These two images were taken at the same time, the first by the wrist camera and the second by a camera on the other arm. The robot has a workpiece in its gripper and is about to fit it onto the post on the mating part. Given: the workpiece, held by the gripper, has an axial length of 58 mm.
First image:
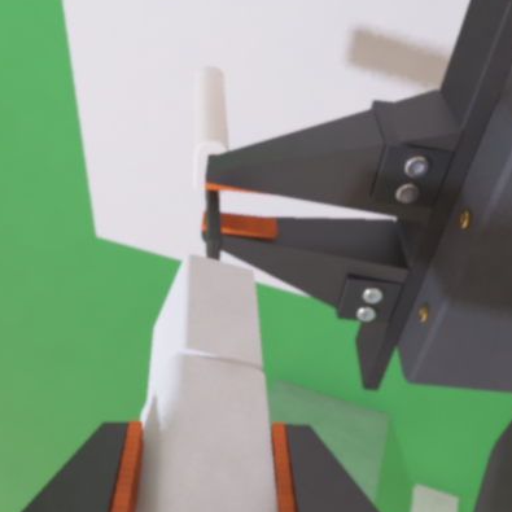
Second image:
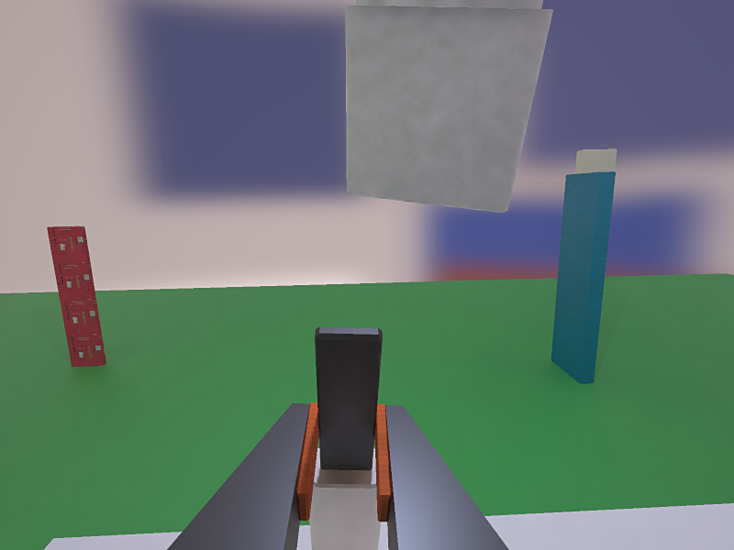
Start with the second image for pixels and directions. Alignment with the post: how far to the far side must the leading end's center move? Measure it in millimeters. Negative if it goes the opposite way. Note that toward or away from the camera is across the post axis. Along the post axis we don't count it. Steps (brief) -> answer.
The second image: leading end at (429, 187), post at (348, 330)
The first image: leading end at (202, 301), post at (213, 261)
Let g be the gap along the axis, d the offset away from the second image's camera, and s the offset to the right in the second image
s ≈ 12.0 mm
In the second image it looks 22.9 mm out along the axis: 0.75 g + 0.66 d - 0.07 s = 22.9
In the first image it looks -2.7 mm across the axis (right is positive): -0.98 d + 0.18 s = -2.7
Solving: g = 27.3 mm, d = 5.0 mm
Answer: -5.0
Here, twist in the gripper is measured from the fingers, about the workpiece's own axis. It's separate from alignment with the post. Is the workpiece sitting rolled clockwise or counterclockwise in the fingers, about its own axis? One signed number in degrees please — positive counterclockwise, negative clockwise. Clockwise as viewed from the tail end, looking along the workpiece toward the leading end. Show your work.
Across its leading end, its midline runs from (358, 179) to (506, 195)
Square in the fingers, that would run from (355, 187) to (502, 187)
So it's rolled about 19° clockwise
Answer: -19
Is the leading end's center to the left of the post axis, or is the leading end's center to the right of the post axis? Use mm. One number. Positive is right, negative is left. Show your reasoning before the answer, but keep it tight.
Leading end at (429, 187), post at (348, 330)
Gap along the axis ≈ 27.3 mm
Pushed straight on, it lands at (412, 319)
Its miss has a component of 62.5 px right
Scale that way ≈ 5.19 px/mm
Offset = 62.5 / 5.19 = 12.0 mm
Answer: 12.0
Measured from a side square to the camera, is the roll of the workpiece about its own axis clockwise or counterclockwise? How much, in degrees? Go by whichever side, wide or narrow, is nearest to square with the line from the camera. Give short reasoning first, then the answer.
Across its leading end, its midline runs from (358, 179) to (506, 195)
Square to the camera, that would run from (356, 181) to (506, 193)
So it's rolled about 5° clockwise
Answer: 5 degrees clockwise
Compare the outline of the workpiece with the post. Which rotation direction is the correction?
Counterclockwise
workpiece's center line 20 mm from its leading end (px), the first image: (201, 379)
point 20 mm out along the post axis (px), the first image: (215, 317)
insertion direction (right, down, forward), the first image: [-0.05, -0.64, 0.76]
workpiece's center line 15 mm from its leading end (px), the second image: (440, 84)
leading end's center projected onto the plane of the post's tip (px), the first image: (201, 222)
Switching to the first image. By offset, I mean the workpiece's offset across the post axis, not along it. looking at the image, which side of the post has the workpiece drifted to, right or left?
left
